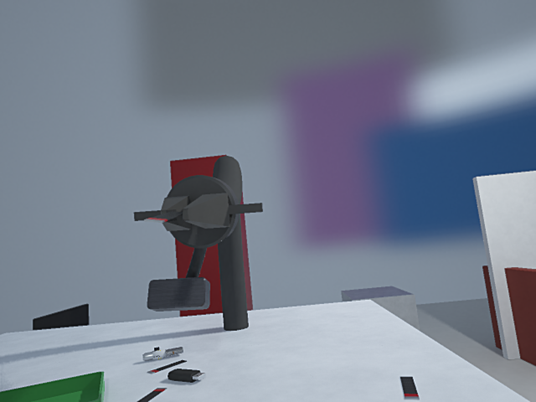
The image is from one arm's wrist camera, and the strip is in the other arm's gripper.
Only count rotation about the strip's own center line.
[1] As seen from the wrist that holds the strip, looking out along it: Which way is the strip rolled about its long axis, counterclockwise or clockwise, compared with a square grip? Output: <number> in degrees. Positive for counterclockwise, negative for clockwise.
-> 9
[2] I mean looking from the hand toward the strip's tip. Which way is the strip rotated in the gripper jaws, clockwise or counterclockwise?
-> Counterclockwise
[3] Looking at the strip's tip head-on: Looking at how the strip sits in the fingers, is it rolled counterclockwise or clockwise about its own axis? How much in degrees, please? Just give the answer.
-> Clockwise, 9 degrees
